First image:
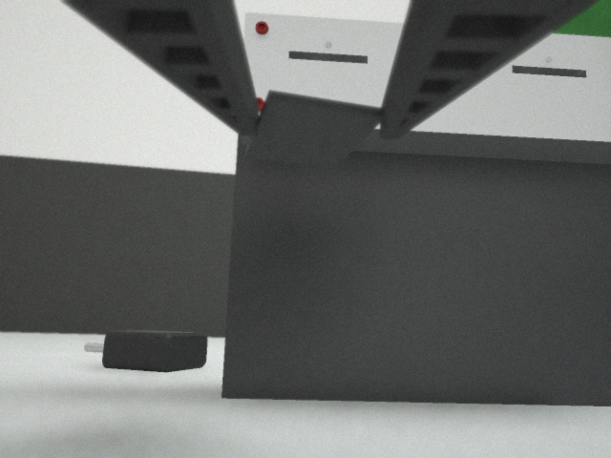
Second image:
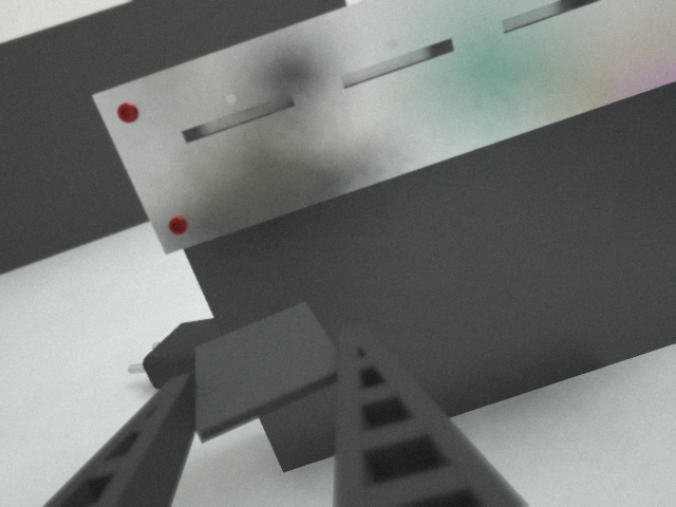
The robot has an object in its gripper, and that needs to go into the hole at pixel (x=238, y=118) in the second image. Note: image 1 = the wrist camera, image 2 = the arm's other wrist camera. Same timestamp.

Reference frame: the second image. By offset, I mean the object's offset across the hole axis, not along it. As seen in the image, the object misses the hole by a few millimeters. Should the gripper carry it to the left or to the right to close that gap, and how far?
To the left, 2.3 mm
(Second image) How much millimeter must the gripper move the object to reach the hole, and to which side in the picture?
2.3 mm to the left
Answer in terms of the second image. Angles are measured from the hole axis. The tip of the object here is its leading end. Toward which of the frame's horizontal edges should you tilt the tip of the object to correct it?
Toward the top edge
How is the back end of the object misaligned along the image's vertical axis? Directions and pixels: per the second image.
Tilted up
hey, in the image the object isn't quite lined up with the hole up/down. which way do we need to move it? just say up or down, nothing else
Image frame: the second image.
up
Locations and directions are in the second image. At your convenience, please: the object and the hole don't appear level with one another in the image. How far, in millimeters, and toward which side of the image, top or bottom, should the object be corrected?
Toward the top, 41.1 mm
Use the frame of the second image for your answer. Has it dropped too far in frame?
Yes
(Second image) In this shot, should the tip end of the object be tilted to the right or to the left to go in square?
It should be tilted to the right.
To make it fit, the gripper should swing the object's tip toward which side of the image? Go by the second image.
Right
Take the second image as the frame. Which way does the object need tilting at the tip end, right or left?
Right
